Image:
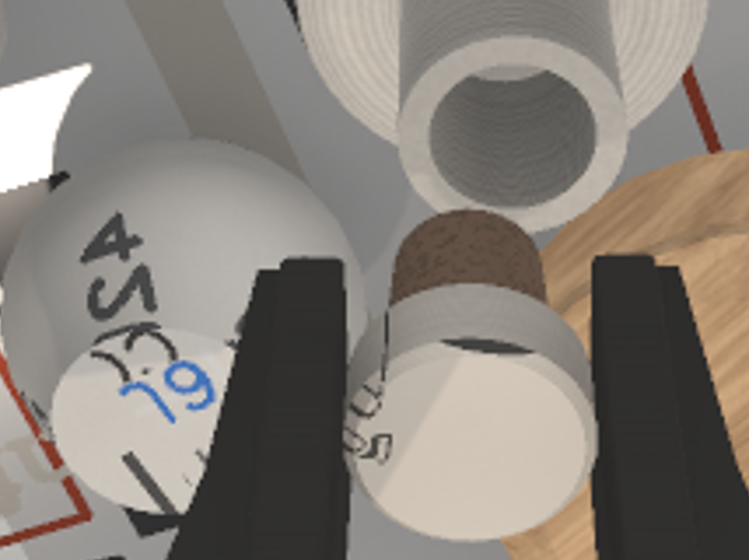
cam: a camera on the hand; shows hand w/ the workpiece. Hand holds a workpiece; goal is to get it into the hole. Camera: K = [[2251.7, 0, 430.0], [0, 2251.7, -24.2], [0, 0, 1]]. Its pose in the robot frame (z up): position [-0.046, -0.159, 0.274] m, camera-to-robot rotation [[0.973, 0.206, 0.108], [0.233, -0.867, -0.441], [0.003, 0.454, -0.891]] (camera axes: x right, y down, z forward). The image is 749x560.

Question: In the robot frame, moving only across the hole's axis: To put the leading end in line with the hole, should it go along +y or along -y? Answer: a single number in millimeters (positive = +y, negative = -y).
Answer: 9

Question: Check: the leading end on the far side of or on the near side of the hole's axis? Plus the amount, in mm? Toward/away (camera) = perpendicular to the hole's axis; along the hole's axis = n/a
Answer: 8 mm to the far side

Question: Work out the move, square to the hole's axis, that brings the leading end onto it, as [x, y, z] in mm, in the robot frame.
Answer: [2.2, 9.4, 0.0]

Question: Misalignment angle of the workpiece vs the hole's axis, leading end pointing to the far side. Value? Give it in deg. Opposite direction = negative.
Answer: 0.0

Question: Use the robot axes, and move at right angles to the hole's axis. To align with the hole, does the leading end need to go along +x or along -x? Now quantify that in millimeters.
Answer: 2 mm +x

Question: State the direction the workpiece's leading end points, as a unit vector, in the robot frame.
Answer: [0.01, 0.00, -1.00]

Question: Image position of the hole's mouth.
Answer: (512, 137)

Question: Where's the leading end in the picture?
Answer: (468, 271)

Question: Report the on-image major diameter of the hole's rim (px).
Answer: 168

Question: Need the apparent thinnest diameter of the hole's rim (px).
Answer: 143

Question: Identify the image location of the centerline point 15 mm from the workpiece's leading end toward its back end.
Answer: (469, 371)

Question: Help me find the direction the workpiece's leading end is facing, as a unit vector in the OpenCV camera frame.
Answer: [0.01, -0.45, 0.89]

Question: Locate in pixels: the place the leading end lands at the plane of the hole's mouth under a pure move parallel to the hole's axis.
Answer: (466, 215)

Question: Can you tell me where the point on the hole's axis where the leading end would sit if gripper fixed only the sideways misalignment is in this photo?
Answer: (516, 191)
